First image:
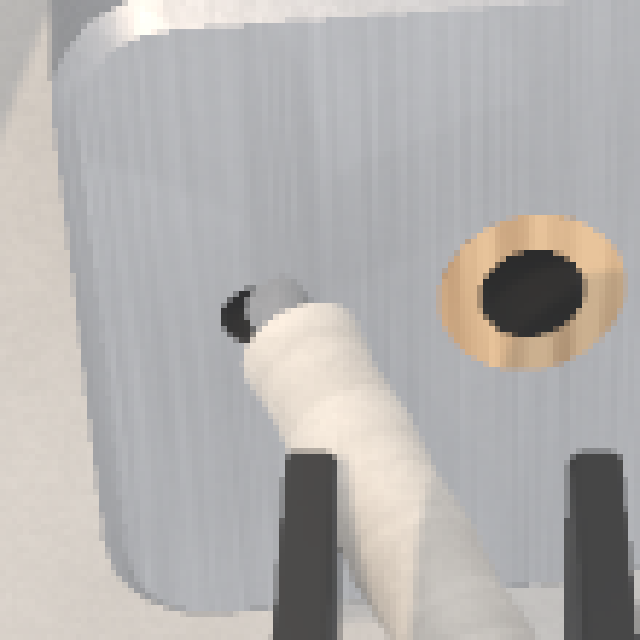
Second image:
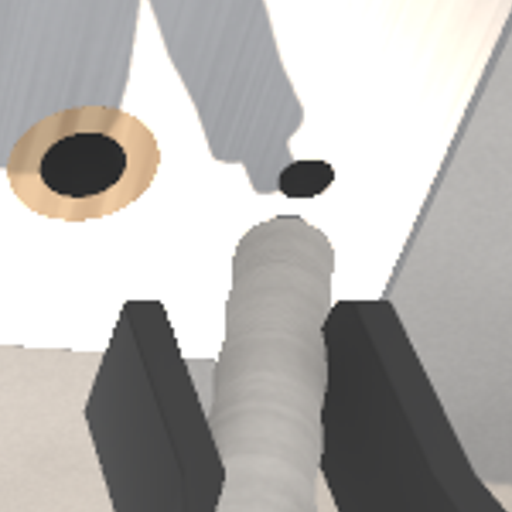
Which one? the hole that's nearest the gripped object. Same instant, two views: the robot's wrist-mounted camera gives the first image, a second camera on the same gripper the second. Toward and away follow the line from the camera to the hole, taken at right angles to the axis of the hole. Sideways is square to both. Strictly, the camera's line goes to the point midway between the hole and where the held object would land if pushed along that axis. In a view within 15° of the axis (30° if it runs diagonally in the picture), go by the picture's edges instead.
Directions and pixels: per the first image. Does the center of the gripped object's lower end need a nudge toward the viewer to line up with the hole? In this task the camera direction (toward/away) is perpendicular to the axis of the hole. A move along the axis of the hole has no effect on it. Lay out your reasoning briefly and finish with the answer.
The first image: tip at (273, 300), hole at (254, 316)
The second image: tip at (286, 233), hole at (306, 179)
Let g be the gap along the axis, d the offset away from the first image's camera, and s the offset to the right in the first image
s ≈ 1.4 mm
In the first image it looks -0.9 mm out along the axis: 0.58 g + 0.81 d - 0.01 s = -0.9
In the second image it looks 3.9 mm out along the axis: 0.66 g - 0.67 d - 0.33 s = 3.9
Solving: g = 3.2 mm, d = -3.4 mm
Answer: no
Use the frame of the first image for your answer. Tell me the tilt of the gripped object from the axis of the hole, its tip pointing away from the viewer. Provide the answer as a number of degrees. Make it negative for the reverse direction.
-11
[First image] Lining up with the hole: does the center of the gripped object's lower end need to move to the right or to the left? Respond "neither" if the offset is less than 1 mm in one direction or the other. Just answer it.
left
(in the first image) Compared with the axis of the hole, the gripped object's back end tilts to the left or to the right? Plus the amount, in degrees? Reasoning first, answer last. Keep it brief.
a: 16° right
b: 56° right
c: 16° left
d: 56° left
Tip at (273, 300)
20 mm back along its center line: (396, 521)
If it were straight, that would be at (299, 498)
The difference has a component of 93.7 px to the right
At about 17.02 px/mm, that's 93.7 / 17.02 = 5.5 mm
Its back end leans asin(5.5 / 20) = 16° that way, so its tip points to the left
Answer: a
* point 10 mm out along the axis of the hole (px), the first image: (266, 409)
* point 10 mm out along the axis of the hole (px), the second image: (332, 257)
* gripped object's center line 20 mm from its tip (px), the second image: (272, 357)
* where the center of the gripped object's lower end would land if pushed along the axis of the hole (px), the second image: (279, 209)
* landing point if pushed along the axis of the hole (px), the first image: (270, 271)
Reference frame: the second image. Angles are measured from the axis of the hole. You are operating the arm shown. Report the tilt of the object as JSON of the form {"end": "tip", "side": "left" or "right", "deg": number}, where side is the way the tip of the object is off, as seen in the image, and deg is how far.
{"end": "tip", "side": "right", "deg": 10}
